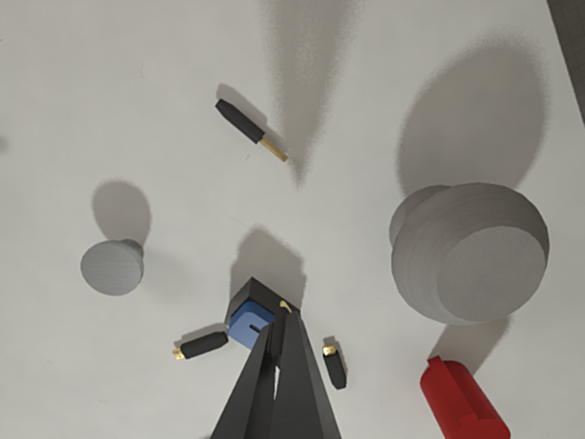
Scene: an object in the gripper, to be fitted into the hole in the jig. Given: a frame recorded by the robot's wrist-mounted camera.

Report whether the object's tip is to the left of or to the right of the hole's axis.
Right
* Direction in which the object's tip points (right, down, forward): [0.03, -0.33, 0.94]
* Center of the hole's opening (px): (255, 329)
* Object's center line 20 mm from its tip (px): (283, 332)
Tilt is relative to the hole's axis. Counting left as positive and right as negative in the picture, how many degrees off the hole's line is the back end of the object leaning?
4°
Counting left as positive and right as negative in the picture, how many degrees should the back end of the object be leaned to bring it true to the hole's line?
-4°
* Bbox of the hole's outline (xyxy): [249, 324, 261, 333]
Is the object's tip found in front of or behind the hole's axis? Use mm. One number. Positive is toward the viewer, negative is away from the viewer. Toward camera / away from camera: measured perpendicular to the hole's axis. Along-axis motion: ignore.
23.7
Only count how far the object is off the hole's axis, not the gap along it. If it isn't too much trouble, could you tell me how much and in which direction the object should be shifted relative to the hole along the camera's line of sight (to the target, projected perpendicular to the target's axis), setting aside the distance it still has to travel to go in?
23.7 mm away from the camera
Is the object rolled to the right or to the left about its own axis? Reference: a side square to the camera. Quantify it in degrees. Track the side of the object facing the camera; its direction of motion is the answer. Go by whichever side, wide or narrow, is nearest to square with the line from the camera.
35 deg left
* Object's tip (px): (285, 307)
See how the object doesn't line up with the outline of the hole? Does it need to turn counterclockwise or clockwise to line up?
counterclockwise
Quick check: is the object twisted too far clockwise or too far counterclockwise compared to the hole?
clockwise
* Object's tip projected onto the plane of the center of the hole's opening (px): (285, 294)
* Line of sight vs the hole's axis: 38 deg
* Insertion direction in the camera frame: [-0.03, -0.34, 0.94]
